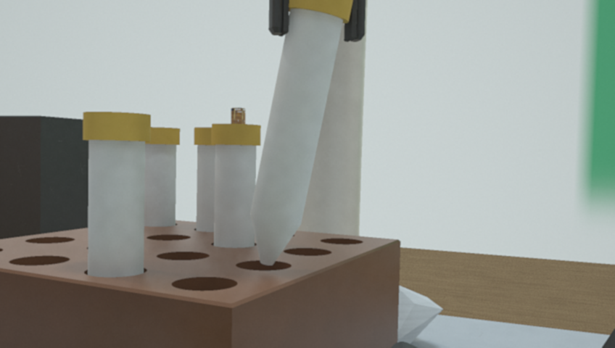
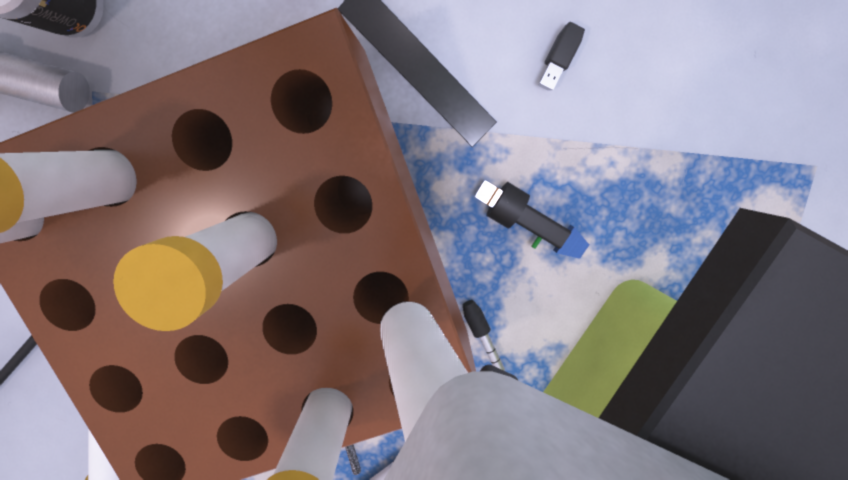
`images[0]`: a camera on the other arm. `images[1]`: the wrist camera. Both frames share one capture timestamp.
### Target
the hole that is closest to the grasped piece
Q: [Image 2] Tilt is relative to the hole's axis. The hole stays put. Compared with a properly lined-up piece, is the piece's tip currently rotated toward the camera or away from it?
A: The tip is rotated 6° away from the camera.
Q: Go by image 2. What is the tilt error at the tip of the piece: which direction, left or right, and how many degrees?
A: Left, 9°
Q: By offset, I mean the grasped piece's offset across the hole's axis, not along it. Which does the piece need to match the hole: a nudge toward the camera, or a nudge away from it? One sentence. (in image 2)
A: It needs a nudge toward the camera.
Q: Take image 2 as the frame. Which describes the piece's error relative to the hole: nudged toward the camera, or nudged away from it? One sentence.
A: It's nudged away from the camera.
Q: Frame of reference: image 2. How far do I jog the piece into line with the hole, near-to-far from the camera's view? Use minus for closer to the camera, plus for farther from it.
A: -3.9 mm
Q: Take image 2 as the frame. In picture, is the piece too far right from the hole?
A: Yes
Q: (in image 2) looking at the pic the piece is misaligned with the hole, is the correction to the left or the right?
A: to the left
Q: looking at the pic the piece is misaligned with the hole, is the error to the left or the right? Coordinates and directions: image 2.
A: to the right
